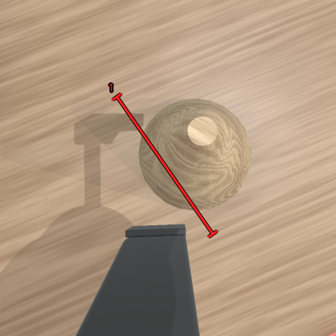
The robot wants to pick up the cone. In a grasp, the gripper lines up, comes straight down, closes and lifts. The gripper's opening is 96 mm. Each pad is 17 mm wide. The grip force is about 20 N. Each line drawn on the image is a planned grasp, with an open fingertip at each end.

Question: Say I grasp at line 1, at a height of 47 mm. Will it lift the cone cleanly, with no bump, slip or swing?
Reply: No.
